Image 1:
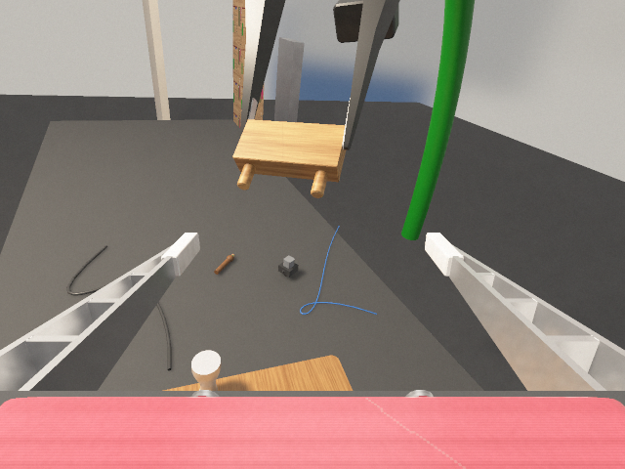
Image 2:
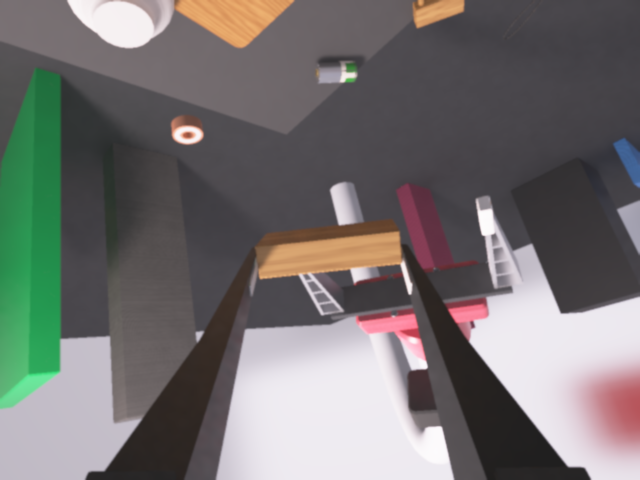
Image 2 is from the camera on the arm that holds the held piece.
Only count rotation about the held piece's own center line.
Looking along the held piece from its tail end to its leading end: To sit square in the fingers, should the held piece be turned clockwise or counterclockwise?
Clockwise

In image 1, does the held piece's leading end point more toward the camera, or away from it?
Toward

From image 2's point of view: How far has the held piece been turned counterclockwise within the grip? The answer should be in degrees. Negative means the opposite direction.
6

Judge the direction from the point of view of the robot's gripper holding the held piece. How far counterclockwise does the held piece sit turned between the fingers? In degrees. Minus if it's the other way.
6
